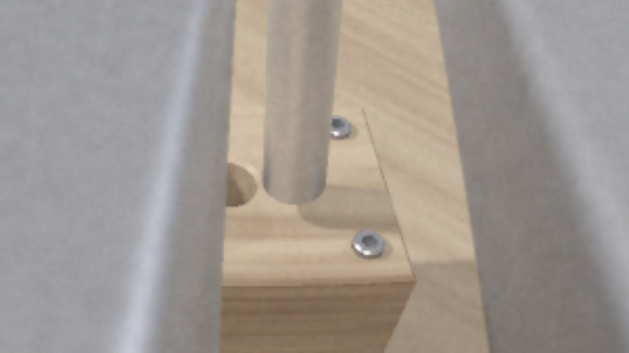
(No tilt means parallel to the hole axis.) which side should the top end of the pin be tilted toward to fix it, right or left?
right
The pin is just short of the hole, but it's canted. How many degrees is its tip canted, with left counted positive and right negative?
-7°
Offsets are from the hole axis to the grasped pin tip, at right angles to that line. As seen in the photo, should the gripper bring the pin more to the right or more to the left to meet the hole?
It should bring it more to the left.
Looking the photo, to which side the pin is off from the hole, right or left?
Right
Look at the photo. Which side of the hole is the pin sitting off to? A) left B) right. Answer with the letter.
B
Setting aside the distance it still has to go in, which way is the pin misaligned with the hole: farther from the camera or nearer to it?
Nearer
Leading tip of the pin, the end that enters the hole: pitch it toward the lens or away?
Toward the lens
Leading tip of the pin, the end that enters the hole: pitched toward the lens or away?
Away
